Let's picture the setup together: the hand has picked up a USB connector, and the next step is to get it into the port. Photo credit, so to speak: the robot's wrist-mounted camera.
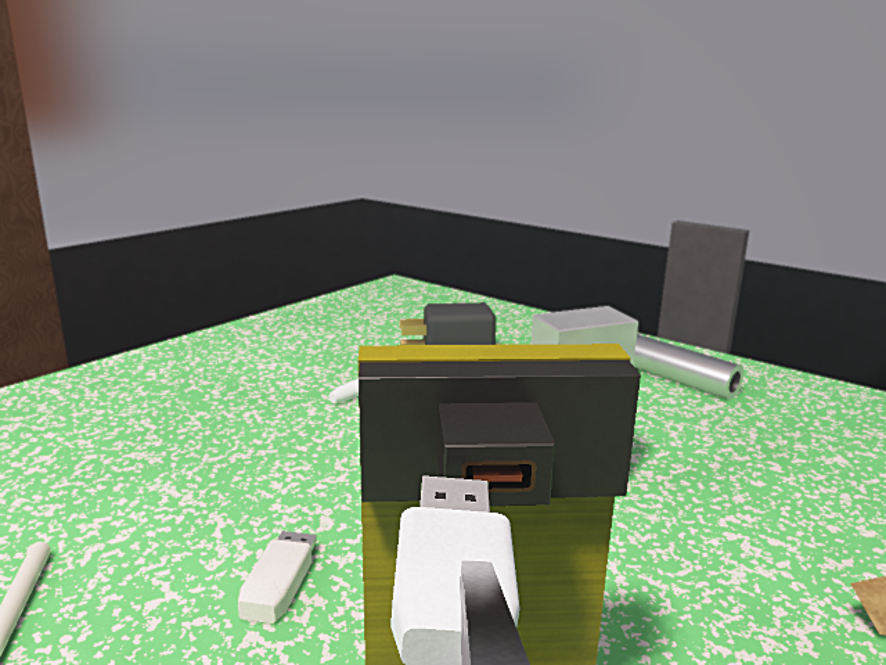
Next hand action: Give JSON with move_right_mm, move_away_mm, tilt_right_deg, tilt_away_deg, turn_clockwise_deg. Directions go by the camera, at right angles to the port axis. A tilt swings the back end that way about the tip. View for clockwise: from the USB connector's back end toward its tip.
{"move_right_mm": 8.6, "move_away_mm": 3.3, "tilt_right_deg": 5, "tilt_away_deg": -4, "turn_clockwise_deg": -4}
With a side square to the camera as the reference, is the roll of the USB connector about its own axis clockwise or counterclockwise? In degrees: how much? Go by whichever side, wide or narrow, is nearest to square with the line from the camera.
clockwise, 6°
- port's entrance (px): (498, 476)
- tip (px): (454, 487)
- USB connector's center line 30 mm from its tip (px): (454, 612)
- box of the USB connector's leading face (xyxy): [420, 474, 487, 500]
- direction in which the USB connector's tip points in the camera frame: [0.01, -0.41, 0.91]
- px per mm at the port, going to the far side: 4.5
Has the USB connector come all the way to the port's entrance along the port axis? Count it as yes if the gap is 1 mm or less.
no
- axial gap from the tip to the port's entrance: 6 mm
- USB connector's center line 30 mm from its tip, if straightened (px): (470, 598)
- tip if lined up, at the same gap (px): (502, 493)
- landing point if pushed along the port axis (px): (451, 471)
